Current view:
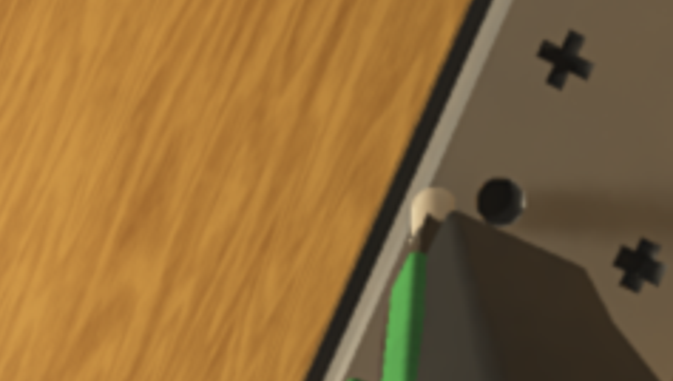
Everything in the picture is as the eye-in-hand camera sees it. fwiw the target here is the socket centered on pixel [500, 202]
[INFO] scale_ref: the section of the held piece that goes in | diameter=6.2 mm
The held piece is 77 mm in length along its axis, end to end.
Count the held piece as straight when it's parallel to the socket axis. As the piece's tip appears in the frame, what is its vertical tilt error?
Tip tilted up
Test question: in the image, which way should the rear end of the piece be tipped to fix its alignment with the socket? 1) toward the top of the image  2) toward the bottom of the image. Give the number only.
1
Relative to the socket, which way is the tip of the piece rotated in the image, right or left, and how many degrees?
Right, 4 degrees
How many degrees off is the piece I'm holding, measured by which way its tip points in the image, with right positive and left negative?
4°
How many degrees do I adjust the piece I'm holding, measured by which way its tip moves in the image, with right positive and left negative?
-4°
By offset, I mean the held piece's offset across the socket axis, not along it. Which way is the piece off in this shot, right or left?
It's off to the left.
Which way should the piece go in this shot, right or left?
It should go right.
